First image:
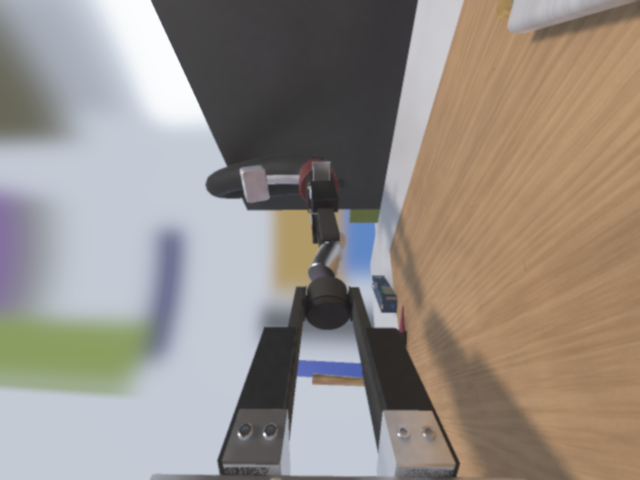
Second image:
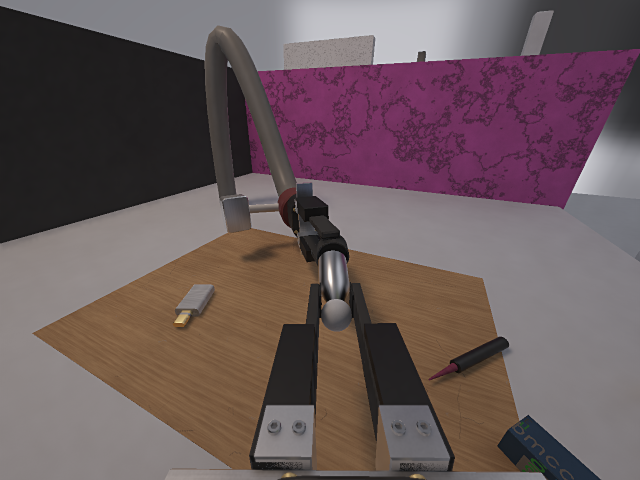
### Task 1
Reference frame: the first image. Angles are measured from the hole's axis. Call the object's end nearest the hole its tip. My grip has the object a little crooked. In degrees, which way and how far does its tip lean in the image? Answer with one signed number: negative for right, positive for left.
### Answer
15.3°

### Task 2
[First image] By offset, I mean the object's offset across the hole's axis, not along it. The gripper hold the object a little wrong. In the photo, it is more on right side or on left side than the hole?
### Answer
Left side

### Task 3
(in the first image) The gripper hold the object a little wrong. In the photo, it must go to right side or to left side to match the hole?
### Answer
Right side
